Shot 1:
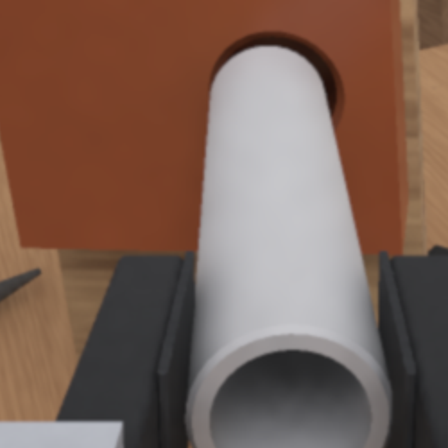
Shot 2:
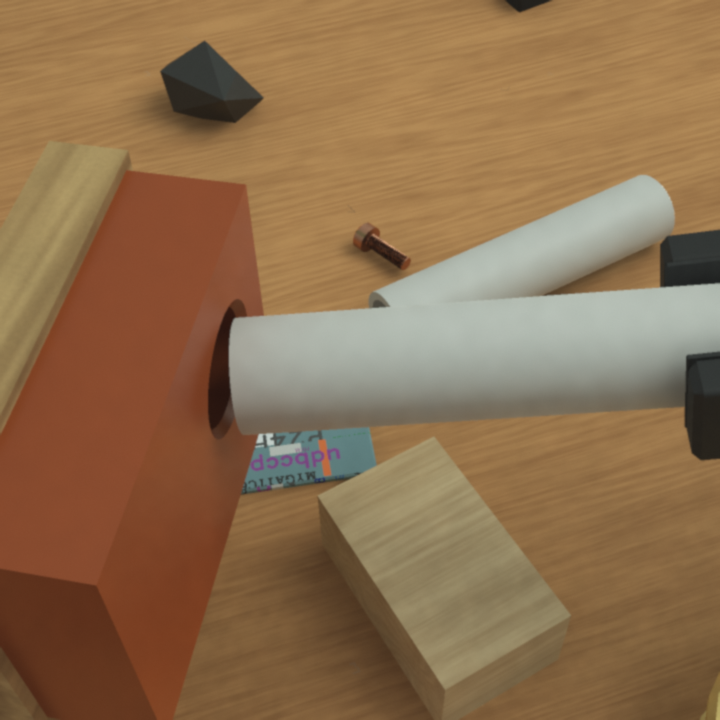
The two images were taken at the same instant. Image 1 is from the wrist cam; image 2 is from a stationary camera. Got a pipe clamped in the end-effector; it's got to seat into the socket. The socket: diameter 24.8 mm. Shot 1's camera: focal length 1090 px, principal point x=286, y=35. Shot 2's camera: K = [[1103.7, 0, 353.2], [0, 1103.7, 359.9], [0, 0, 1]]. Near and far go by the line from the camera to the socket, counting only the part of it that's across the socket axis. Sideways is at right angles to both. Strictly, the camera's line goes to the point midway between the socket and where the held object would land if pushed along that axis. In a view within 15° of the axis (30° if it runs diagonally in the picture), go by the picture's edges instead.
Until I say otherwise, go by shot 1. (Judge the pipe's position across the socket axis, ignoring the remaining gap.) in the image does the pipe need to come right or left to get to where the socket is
right

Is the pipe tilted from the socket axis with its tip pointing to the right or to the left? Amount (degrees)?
Left, 9°

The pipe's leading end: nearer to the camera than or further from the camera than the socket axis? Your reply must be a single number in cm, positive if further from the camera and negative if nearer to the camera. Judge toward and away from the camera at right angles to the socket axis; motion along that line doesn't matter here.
0.06

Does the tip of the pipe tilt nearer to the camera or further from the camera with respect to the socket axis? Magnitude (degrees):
Further, 9°

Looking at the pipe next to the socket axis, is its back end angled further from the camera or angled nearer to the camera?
Nearer
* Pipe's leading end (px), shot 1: x=267, y=101
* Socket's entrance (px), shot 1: x=276, y=95
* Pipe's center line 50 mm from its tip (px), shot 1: x=275, y=207
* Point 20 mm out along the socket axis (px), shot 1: x=258, y=139
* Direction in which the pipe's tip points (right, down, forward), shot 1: [-0.04, -0.28, 0.96]
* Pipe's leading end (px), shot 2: x=240, y=376
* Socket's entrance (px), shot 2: x=229, y=369
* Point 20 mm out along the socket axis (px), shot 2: x=327, y=383
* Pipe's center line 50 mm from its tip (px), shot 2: x=493, y=359
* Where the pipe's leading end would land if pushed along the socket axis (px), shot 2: x=227, y=374
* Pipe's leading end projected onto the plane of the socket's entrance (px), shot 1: x=269, y=95

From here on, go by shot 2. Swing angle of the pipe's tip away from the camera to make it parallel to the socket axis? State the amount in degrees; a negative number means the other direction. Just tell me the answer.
4

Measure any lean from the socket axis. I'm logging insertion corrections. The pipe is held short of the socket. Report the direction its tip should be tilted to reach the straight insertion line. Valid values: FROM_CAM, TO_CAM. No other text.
FROM_CAM

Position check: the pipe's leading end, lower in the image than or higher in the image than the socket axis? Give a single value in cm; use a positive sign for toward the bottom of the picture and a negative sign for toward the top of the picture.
0.11
